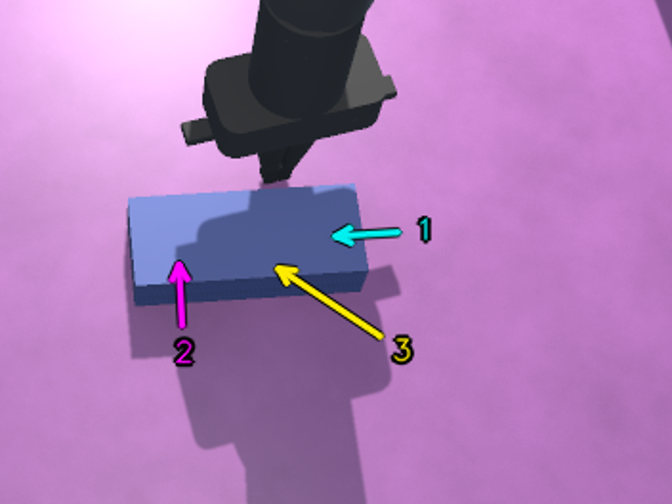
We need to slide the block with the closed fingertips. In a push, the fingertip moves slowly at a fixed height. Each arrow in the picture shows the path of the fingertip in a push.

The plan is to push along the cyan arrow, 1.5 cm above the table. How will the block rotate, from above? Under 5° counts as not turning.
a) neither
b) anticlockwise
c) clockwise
a
